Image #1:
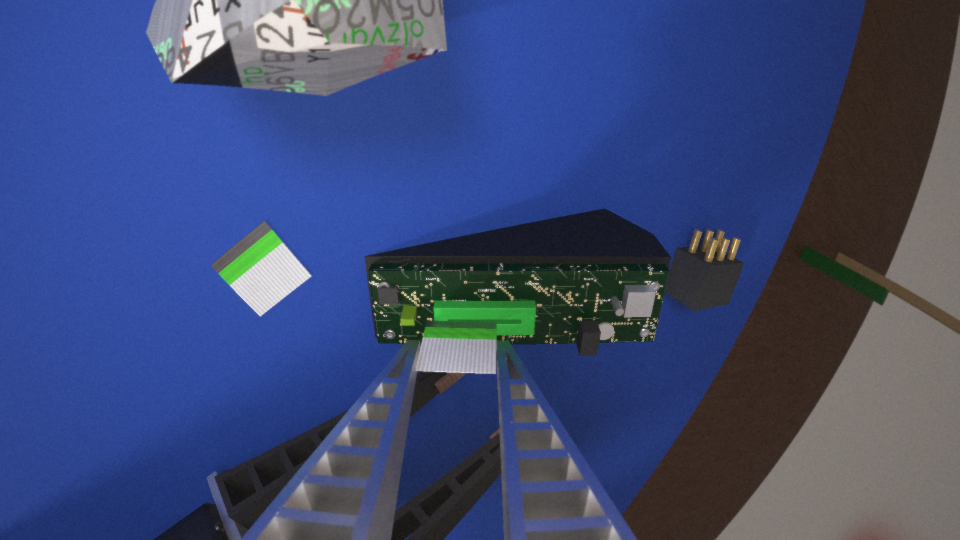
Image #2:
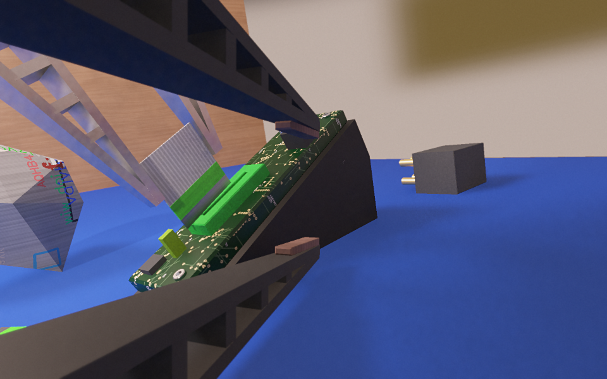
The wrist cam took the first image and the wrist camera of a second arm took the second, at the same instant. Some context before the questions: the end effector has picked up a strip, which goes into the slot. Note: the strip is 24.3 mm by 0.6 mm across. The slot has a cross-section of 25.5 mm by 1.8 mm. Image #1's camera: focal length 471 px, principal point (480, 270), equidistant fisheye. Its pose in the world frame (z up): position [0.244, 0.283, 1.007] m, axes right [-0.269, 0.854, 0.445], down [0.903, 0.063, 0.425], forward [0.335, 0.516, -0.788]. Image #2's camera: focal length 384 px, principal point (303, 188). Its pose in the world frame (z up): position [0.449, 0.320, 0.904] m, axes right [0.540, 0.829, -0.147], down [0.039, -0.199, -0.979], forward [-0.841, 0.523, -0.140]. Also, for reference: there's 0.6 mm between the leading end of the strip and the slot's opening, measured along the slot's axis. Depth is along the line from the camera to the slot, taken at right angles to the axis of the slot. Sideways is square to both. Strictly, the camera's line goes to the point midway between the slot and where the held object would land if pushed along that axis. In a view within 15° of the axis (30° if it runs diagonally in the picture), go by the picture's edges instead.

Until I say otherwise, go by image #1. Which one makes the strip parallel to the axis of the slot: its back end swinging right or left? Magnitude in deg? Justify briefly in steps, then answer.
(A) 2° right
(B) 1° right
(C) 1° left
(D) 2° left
Leading end at (461, 322)
20 mm back along its center line: (457, 358)
If it were straight, that would be at (459, 358)
The difference has a component of 2.6 px left
At about 3.21 px/mm, that's 2.6 / 3.21 = 0.8 mm
Its back end leans asin(0.8 / 20) = 2° that way, so its leading end points right
Answer: A
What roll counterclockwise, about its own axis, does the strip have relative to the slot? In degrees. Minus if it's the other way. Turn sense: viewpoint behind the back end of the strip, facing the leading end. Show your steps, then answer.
Across its leading end, its midline runs from (428, 321) to (495, 323)
Matched to the slot, that would run from (428, 321) to (495, 322)
So it's rolled about 0°
Answer: 0
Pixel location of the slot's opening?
(484, 322)
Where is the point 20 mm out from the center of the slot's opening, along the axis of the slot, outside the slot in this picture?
(485, 358)
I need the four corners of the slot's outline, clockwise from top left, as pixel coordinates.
(448, 320), (521, 320), (521, 324), (448, 324)
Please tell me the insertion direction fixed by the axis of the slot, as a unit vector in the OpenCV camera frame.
[0.00, -0.47, 0.88]
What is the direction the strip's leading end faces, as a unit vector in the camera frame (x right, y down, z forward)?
[0.04, -0.47, 0.88]
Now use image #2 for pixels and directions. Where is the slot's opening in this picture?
(226, 191)
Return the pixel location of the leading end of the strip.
(210, 204)
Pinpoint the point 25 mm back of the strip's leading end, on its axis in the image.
(167, 147)
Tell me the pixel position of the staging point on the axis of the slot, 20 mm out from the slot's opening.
(196, 146)
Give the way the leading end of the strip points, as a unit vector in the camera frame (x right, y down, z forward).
[0.43, 0.76, 0.48]
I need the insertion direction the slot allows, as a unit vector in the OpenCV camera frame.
[0.41, 0.79, 0.46]
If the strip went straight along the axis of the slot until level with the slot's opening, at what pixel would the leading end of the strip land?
(211, 205)
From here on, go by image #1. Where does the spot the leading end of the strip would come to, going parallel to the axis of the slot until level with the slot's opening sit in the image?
(461, 321)
